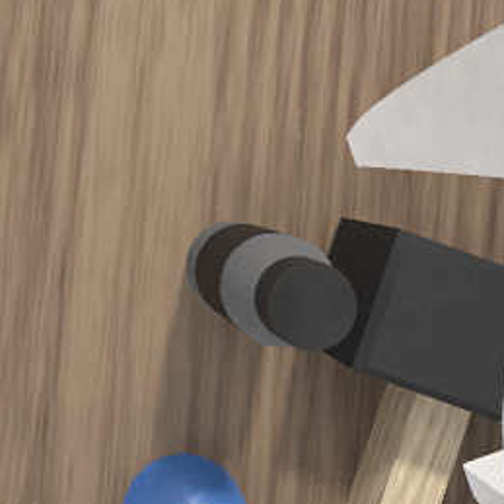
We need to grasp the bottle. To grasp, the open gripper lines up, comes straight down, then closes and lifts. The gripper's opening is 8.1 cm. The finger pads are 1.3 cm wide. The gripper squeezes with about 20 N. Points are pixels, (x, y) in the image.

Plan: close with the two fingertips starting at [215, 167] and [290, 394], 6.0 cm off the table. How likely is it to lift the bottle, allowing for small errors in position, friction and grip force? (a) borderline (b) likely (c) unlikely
a
